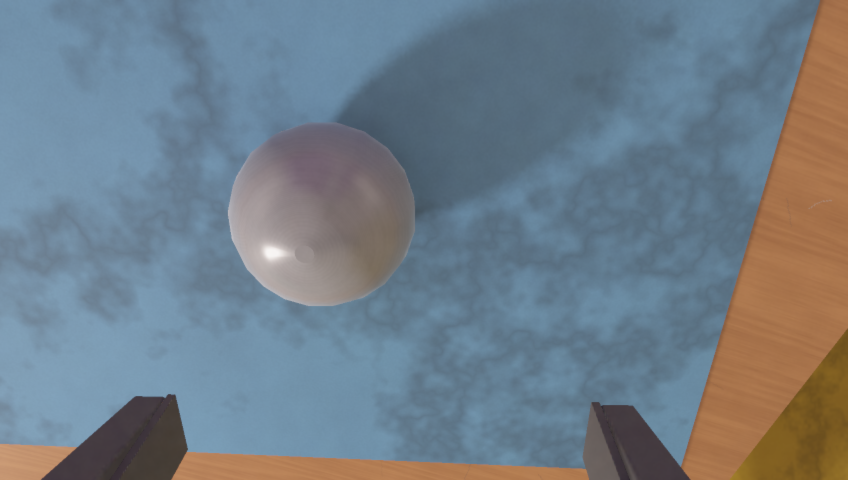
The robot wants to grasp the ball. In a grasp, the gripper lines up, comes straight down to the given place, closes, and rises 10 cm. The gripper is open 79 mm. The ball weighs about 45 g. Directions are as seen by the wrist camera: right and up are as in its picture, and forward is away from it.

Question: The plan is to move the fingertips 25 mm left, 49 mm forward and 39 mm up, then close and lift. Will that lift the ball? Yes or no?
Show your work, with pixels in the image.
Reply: Open fingertips: [169, 228] and [445, 231]
Their height above the table: 31 mm
Way in: clear.
The fingers overlap it by 22 mm from their tips.
Width at the pads: 50 mm
Once gripped, the pads press on it about 10° from head-on.
Weight: about 45 g
Center of mass: [324, 214], 3 mm horizontally from the middle of where it's gripped
The pads can hold that.
Answer: Yes

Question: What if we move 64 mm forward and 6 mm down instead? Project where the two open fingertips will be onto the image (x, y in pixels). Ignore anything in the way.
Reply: [271, 373] and [525, 377]

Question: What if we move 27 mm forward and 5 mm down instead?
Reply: [231, 404] and [553, 410]
